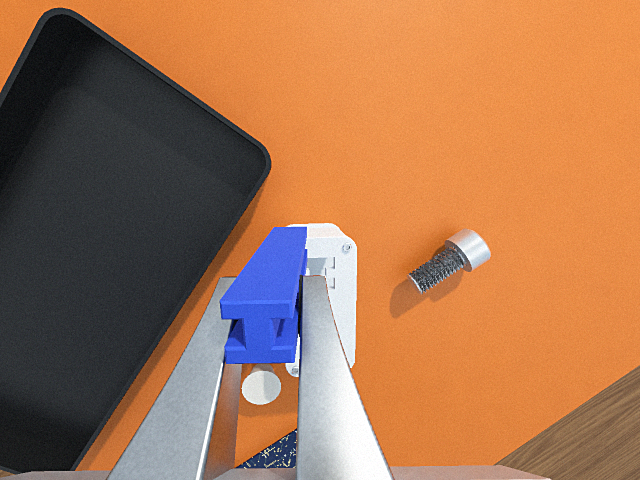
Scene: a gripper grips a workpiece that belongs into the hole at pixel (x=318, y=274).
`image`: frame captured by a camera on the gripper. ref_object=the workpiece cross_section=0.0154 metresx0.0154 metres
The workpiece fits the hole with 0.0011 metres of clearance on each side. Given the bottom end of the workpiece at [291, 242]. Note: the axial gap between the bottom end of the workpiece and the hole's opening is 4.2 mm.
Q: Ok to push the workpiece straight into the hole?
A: Not yet. Swing the workpiece's rear end 8 degrees right, pivoting on its leading end. Shift the workpiece 7.6 mm right and 21.3 mm farther from the camera. Then push it straight in.

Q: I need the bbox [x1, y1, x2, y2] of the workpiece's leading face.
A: [275, 227, 306, 256]

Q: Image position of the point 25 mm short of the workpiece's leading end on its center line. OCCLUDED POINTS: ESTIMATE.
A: [285, 258]

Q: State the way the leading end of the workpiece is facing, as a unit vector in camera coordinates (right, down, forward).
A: [0.00, -0.24, 0.97]

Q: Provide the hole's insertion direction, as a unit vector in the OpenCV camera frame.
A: [-0.14, -0.22, 0.97]

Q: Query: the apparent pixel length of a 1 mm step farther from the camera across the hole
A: 1.8

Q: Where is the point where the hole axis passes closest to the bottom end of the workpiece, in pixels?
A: [319, 277]

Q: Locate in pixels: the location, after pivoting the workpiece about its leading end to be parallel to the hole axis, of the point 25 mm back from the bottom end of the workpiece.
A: [294, 256]

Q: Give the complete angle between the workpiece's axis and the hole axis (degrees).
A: 8
